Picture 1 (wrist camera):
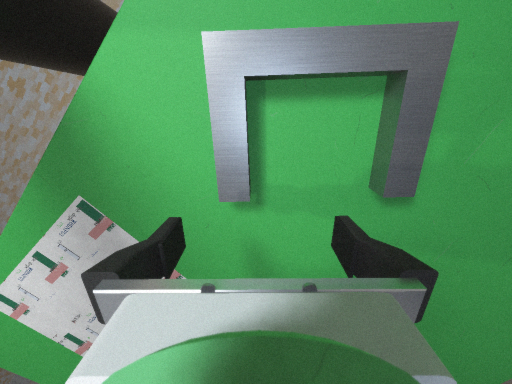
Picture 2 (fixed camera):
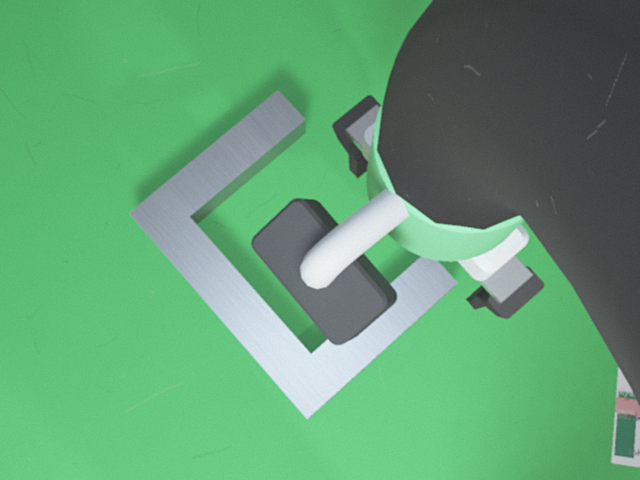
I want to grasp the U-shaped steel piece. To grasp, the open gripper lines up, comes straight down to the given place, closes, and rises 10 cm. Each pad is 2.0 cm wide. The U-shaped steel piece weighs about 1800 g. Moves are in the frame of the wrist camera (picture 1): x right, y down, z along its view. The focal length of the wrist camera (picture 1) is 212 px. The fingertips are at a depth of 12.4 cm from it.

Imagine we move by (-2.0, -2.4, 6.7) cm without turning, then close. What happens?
It swings in the fingers, since they grip too far from its center of mass.

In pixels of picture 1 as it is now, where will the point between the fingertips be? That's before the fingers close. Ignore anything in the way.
(234, 190)
